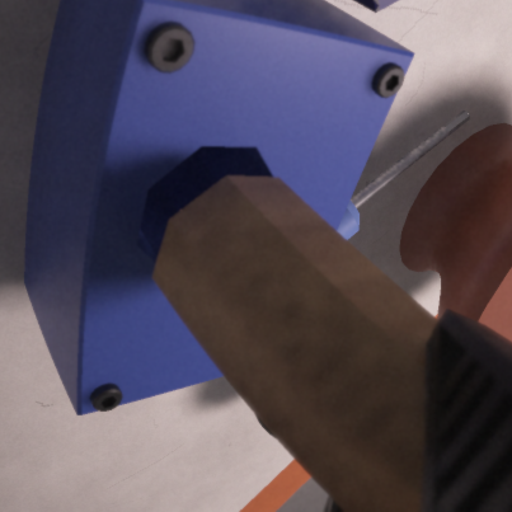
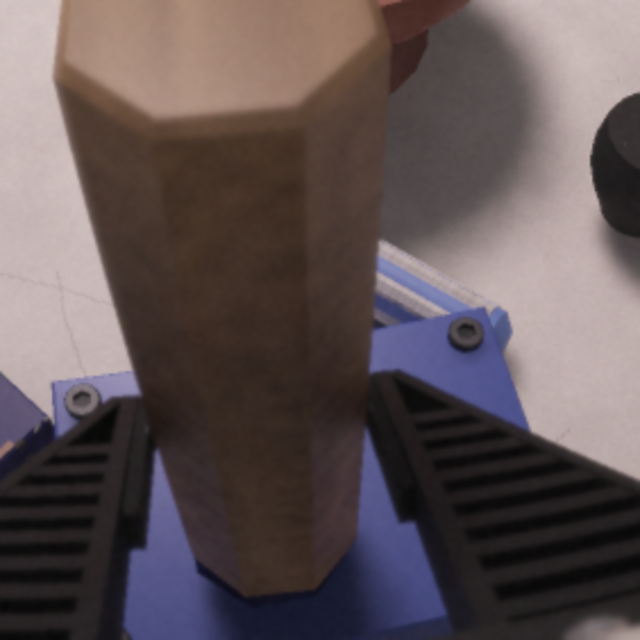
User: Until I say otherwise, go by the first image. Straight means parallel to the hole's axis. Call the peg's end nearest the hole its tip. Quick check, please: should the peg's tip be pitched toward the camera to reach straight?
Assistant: No
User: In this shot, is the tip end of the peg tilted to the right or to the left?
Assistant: It's tilted to the left.
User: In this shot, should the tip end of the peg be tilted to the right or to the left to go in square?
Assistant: It should be tilted to the right.
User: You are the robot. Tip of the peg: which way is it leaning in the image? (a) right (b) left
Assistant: b
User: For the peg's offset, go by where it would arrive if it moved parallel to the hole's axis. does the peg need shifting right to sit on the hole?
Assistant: yes
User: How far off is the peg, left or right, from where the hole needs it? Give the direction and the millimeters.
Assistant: 0.9 mm left
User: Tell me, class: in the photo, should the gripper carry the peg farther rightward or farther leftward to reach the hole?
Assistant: It should carry it farther rightward.
